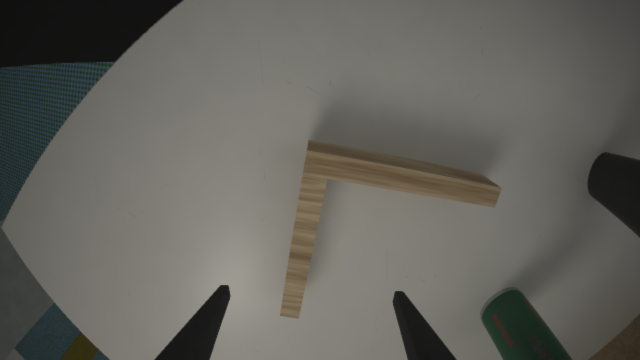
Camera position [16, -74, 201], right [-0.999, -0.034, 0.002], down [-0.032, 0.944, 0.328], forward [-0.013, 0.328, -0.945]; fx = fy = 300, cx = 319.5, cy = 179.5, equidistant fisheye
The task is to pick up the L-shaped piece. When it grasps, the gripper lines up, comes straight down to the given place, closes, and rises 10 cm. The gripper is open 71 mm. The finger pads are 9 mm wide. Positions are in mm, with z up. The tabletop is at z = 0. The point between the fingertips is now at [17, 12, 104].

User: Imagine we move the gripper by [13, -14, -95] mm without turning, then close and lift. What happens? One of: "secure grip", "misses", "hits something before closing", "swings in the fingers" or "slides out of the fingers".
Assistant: secure grip

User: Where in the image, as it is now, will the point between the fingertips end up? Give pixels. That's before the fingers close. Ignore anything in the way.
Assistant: [296, 186]

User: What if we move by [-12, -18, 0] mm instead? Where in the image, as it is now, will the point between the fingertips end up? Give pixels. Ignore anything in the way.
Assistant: [343, 264]

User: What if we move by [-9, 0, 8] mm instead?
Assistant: [334, 310]

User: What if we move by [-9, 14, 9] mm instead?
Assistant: [331, 334]

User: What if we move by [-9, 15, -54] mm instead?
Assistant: [327, 257]
